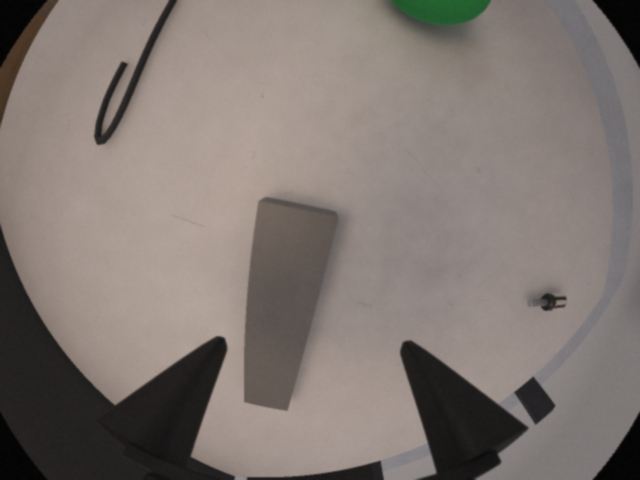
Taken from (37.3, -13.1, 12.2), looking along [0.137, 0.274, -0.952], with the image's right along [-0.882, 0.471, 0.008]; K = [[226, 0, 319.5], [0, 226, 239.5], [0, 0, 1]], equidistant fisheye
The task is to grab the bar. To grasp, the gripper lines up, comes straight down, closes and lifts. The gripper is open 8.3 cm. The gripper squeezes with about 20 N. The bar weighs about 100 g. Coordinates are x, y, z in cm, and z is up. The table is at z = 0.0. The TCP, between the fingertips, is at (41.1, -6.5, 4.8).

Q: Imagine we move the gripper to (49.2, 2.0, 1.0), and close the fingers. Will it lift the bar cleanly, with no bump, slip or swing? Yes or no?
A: Yes

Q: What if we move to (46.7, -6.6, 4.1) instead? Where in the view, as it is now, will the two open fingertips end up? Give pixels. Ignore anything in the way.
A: (170, 352) and (299, 372)

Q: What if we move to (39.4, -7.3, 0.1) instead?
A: (264, 271) and (398, 274)

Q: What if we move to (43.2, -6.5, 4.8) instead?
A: (199, 351) and (361, 363)

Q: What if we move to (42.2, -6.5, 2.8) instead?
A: (224, 324) and (372, 330)
